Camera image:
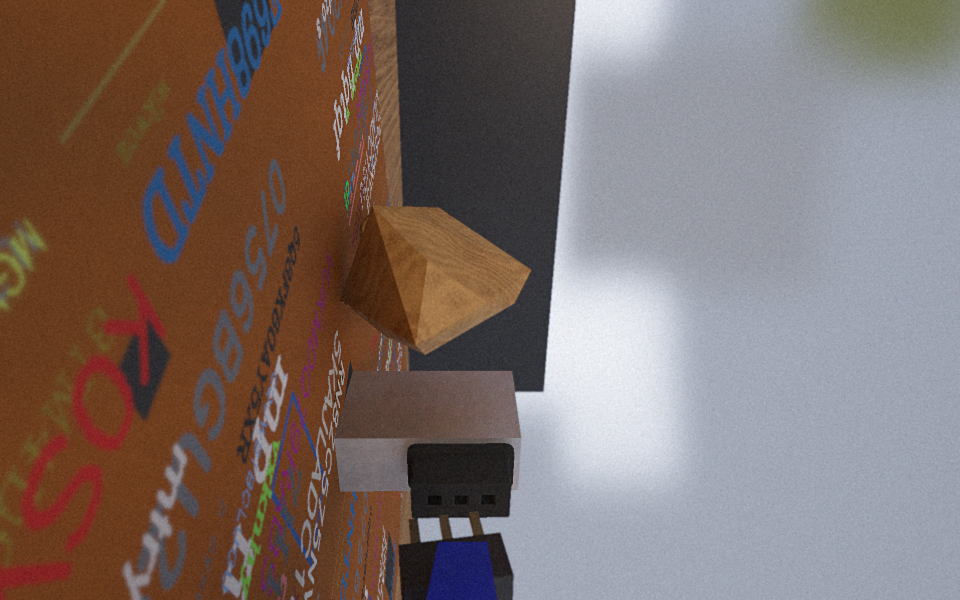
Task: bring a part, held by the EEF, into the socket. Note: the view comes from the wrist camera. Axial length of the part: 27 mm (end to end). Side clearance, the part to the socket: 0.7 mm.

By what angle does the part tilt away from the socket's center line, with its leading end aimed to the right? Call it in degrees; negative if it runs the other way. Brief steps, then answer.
Leading end at x=443, y=518
10 mm back along its center line: x=448, y=545
If it were straight, that would be at x=442, y=549
The difference has a component of 5.9 px to the right
At about 4.02 px/mm, that's 5.9 / 4.02 = 1.5 mm
Its rear end leans asin(1.5 / 10) = 9° that way, so its leading end points to the left
=> -9
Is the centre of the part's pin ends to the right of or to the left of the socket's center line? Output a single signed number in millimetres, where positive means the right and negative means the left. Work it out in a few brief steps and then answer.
Leading end at x=443, y=518, socket at x=460, y=501
Gap along the axis ≈ 17.7 mm
Pushed straight in, it lands at x=445, y=471
Its miss has a component of 16.2 px to the left
Scale that way ≈ 3.4 px/mm
Offset = 16.2 / 3.4 = 4.8 mm
=> -4.8
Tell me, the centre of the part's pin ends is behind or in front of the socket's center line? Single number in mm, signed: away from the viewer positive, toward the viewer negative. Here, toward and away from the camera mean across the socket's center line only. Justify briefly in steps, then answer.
Leading end at x=443, y=518, socket at x=460, y=501
Gap along the axis ≈ 17.7 mm
Pushed straight in, it lands at x=445, y=471
Its miss has a component of 29.8 px toward the viewer
Scale that way ≈ 2.54 px/mm
Offset = 29.8 / 2.54 = 11.7 mm
=> -11.7
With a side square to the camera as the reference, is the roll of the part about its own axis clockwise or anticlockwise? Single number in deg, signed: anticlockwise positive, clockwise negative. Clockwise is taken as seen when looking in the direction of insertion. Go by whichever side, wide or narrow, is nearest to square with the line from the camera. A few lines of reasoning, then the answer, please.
Across its leading end, its midline runs from x=408, y=522 to x=477, y=514
Square to the camera, that would run from x=409, y=526 to x=477, y=510
So it's rolled about 8° clockwise
=> -8
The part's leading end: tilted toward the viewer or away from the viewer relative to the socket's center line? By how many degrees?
Away, 8°
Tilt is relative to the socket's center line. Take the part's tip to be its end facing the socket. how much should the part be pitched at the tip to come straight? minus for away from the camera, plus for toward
+8°
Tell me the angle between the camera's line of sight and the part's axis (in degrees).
40°
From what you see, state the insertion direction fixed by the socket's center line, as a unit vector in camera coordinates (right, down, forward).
[-0.03, -0.46, 0.89]
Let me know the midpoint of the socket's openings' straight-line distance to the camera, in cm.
19.2 cm
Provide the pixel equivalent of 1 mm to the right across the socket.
3.3
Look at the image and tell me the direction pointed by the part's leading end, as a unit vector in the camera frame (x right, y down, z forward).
[-0.18, -0.33, 0.93]
